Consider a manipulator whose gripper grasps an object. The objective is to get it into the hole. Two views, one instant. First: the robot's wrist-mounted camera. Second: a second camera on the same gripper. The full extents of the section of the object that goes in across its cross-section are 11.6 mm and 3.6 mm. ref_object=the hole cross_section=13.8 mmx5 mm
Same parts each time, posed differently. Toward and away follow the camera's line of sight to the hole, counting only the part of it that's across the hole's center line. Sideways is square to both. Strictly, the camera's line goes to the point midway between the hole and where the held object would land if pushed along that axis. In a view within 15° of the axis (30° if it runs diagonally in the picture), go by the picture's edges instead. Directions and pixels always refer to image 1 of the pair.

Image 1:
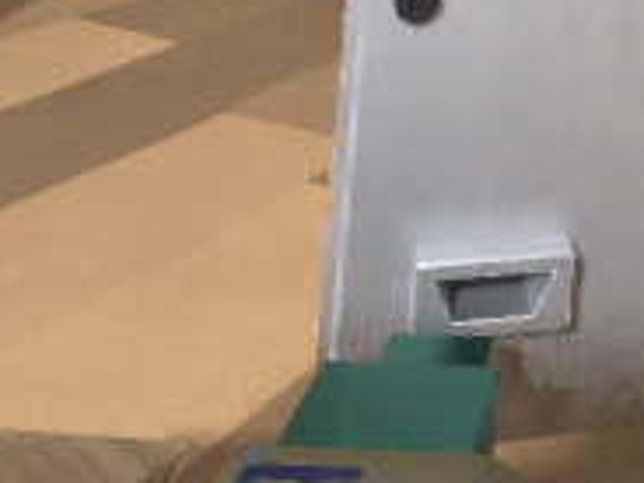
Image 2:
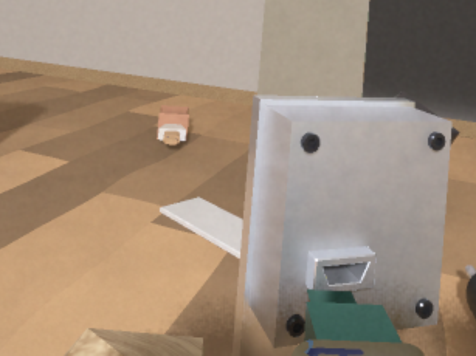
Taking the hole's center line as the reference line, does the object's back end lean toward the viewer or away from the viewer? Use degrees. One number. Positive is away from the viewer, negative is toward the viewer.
-6
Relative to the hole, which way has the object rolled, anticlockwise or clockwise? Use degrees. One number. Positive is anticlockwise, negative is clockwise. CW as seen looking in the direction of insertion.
1
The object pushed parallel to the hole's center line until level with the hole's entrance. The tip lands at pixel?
(441, 341)

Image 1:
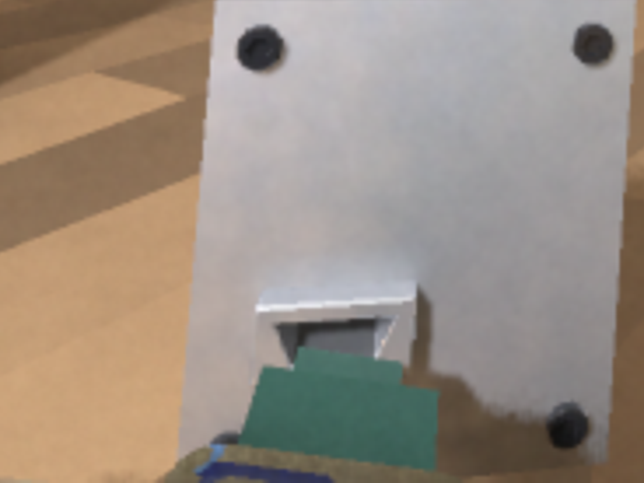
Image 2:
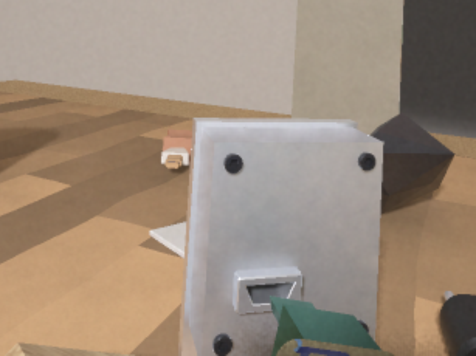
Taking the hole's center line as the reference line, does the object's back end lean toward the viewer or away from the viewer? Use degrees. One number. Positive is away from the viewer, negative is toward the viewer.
-2
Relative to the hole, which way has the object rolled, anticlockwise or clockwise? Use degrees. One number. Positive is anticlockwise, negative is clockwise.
-12
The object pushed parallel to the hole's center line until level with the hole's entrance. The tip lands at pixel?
(352, 329)

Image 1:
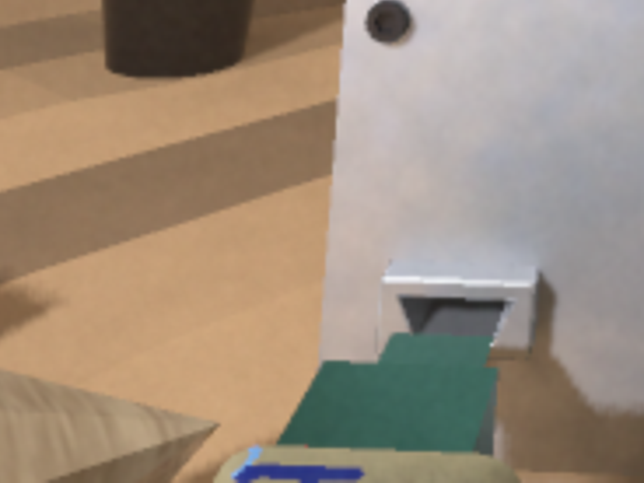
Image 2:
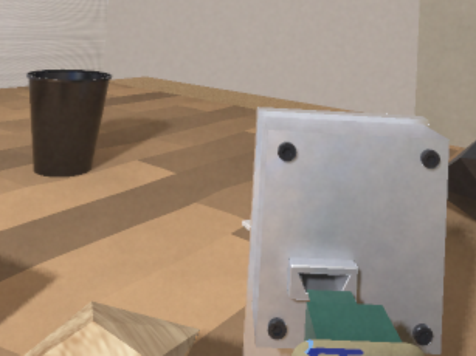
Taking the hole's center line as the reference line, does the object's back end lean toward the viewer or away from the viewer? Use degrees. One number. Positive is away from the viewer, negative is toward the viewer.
0
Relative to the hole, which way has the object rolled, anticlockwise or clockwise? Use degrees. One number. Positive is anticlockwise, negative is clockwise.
0
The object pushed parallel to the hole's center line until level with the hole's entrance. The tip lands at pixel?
(454, 320)

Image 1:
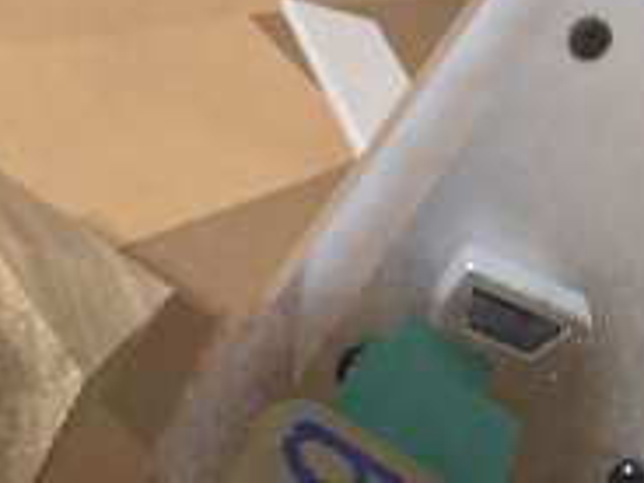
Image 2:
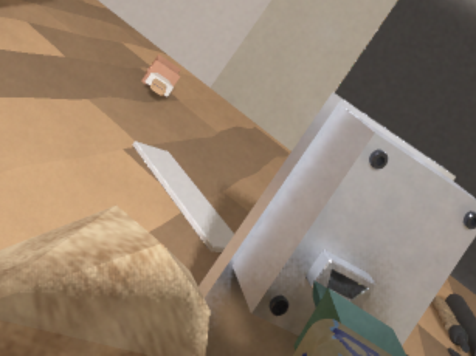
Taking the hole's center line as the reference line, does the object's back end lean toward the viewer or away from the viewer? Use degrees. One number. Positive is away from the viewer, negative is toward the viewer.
-13
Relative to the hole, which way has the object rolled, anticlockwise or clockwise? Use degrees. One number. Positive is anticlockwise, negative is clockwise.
2
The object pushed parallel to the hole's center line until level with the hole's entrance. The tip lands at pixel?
(442, 312)

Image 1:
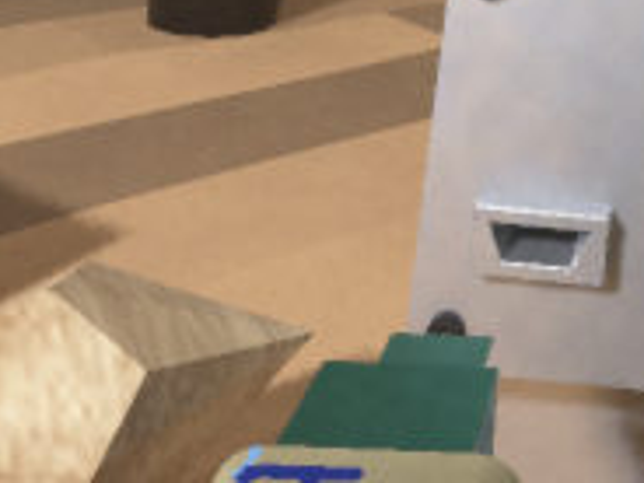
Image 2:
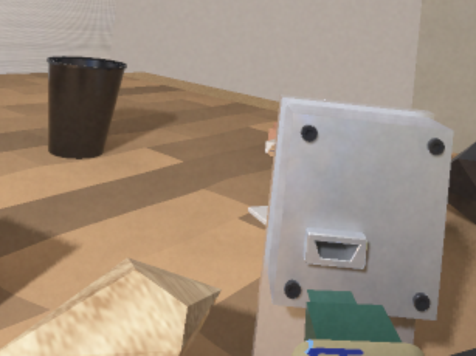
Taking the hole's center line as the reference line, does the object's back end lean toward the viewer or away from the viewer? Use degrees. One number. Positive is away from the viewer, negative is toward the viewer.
0
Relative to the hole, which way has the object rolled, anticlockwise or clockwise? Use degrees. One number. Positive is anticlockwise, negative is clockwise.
3
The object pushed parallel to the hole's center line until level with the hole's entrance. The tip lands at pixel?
(483, 250)
